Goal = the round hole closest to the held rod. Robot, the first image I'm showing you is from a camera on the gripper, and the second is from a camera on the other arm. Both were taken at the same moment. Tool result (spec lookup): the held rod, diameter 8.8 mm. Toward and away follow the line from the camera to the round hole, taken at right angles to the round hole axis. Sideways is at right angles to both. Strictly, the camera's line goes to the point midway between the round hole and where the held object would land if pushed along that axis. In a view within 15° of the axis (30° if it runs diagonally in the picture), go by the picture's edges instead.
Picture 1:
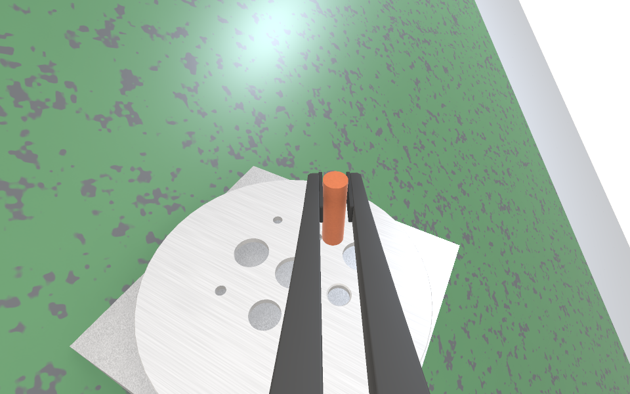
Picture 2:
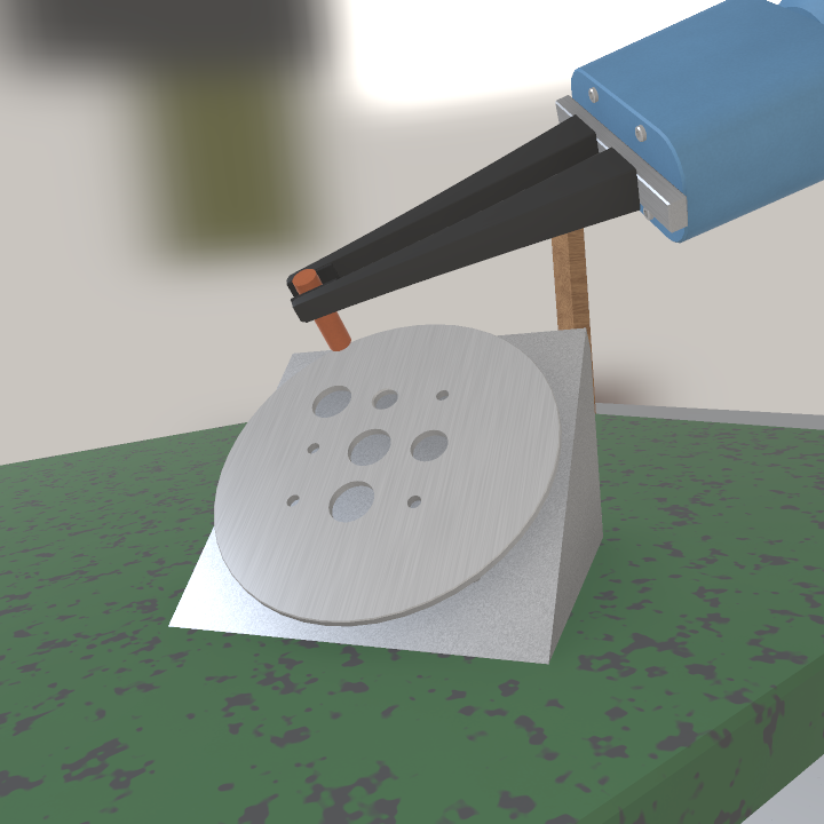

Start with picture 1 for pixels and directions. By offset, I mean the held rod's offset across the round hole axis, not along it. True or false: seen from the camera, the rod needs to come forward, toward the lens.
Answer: True

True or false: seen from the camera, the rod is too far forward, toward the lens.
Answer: False

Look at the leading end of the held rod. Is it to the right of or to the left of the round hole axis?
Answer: Left
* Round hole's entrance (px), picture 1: (339, 294)
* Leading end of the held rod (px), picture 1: (332, 236)
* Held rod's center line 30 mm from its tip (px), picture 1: (335, 183)
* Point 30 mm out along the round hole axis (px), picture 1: (343, 258)
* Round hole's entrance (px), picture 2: (385, 398)
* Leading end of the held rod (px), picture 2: (340, 342)
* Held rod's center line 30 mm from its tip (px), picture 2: (306, 281)
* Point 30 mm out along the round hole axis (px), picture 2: (357, 347)
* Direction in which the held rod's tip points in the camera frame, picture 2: [0.32, 0.63, 0.71]
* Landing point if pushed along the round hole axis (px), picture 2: (377, 410)
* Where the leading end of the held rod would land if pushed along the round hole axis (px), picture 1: (328, 286)
